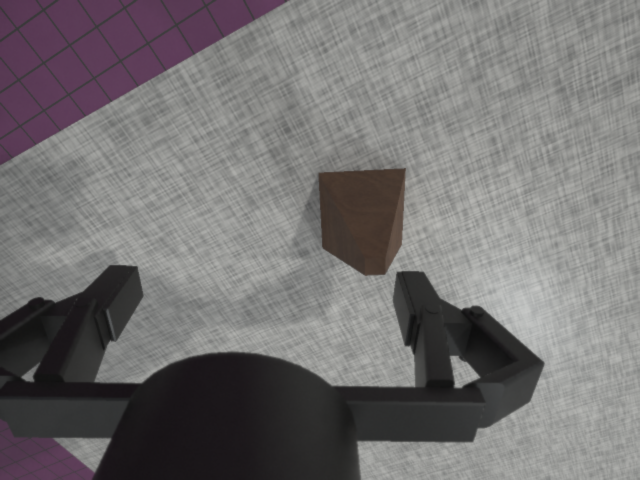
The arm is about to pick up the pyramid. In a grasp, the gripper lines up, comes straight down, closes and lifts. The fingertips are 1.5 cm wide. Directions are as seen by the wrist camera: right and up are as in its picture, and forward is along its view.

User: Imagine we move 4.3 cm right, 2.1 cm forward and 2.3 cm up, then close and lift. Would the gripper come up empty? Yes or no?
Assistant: No

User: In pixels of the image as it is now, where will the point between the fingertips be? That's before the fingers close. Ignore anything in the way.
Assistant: (369, 226)

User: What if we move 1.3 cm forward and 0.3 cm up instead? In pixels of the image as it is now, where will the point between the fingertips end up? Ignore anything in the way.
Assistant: (272, 273)
